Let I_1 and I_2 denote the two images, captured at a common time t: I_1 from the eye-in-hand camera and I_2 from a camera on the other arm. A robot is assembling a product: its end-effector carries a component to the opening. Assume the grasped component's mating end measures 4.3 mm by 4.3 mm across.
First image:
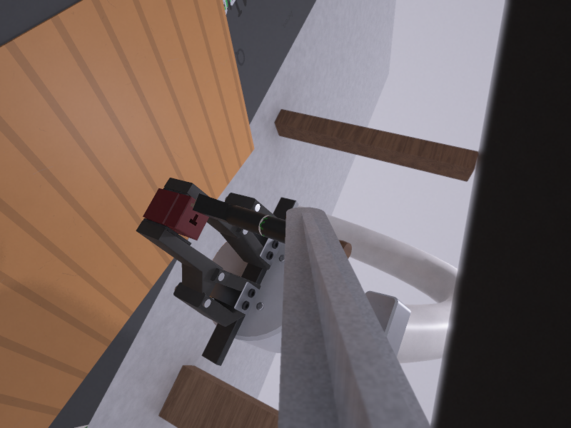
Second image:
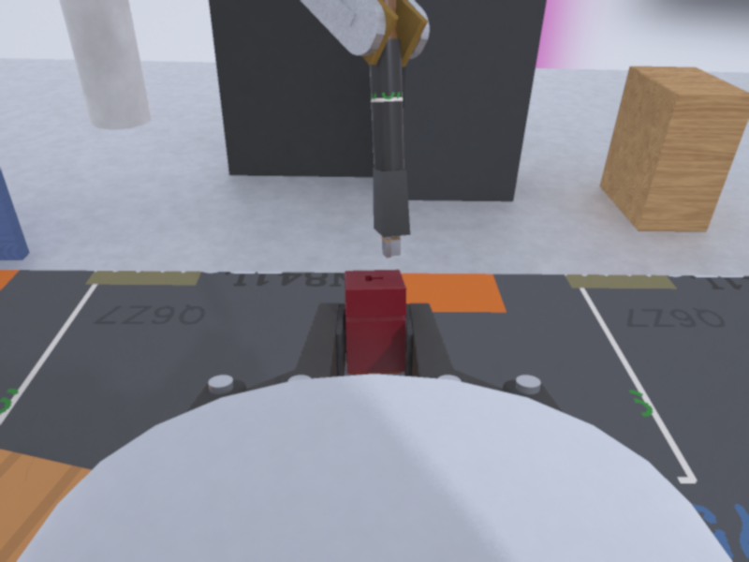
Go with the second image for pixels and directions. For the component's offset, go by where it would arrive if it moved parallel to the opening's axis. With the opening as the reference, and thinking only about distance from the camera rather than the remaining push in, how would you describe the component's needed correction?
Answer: Closer to the camera

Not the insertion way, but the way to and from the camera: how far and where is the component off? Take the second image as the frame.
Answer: 8 mm too far from the camera

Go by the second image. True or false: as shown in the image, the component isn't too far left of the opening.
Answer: True

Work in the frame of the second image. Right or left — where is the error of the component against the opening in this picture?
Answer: Right

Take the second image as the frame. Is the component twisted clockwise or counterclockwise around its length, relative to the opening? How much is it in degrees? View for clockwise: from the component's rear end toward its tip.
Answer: Can't tell exactly from this view: somewhere between 3.0° counterclockwise and 32.0° counterclockwise. A closer look or another angle would help.

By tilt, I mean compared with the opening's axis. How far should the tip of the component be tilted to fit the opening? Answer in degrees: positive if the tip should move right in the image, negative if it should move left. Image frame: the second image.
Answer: -2.4°

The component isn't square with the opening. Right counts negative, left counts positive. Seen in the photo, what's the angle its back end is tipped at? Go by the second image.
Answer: 2.4°
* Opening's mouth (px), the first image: (194, 219)
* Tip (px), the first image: (195, 202)
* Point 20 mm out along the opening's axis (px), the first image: (228, 229)
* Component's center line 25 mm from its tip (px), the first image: (238, 216)
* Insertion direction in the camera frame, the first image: [-0.82, -0.20, 0.54]
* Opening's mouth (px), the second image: (374, 278)
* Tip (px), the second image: (392, 255)
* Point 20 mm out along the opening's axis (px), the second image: (373, 200)
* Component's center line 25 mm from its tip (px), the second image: (388, 159)
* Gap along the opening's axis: 4 mm
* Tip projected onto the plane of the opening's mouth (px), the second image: (392, 269)
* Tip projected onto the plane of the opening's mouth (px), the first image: (189, 201)

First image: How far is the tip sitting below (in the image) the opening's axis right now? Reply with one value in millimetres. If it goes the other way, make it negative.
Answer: -7

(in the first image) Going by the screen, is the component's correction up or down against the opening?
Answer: The correction is down on the screen.
